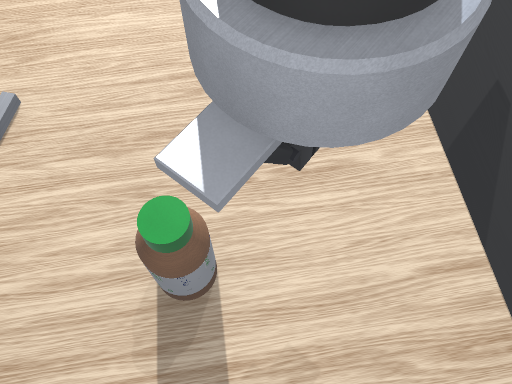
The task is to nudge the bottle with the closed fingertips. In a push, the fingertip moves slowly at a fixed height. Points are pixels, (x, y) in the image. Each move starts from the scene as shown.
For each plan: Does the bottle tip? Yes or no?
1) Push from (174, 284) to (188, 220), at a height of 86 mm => Yes
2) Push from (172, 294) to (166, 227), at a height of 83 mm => Yes
